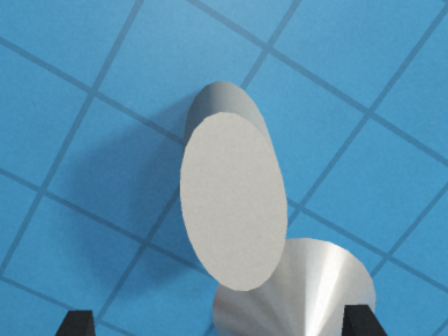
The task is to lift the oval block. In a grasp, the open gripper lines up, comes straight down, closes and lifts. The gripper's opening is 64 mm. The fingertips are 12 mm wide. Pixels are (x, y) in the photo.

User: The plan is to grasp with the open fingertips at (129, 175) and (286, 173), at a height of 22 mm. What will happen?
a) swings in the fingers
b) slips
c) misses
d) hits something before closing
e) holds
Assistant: e
